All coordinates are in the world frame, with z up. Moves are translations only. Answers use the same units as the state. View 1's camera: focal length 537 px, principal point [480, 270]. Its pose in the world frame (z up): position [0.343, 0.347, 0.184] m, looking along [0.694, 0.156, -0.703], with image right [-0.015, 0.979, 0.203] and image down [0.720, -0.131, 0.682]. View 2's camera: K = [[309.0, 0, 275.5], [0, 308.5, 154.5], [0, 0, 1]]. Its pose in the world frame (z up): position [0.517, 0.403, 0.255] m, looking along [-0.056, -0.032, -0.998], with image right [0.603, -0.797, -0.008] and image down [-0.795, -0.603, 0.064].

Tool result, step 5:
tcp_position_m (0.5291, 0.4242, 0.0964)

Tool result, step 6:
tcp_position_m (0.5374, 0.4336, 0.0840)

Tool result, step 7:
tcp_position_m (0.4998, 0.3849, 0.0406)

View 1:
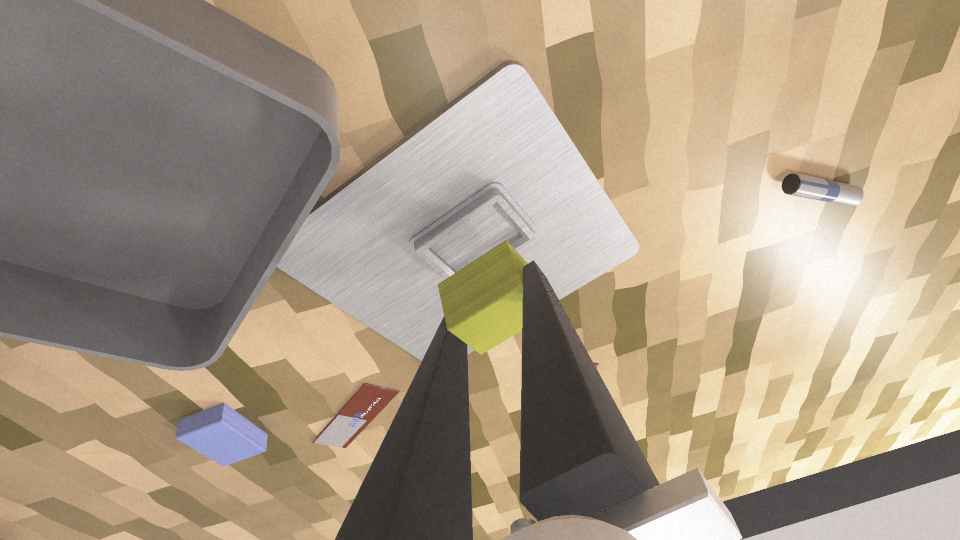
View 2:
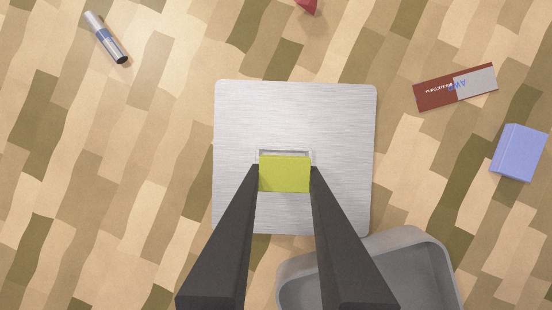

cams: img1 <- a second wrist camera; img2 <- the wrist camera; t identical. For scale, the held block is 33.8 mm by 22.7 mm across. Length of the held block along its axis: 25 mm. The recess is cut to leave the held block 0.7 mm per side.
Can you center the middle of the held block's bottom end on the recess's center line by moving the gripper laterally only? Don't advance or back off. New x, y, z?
(0.4999, 0.3850, 0.0406)
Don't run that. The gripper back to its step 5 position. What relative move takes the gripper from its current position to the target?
(0.0293, 0.0393, 0.0558)
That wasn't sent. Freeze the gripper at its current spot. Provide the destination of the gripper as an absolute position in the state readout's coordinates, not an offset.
(0.4998, 0.3849, 0.0406)
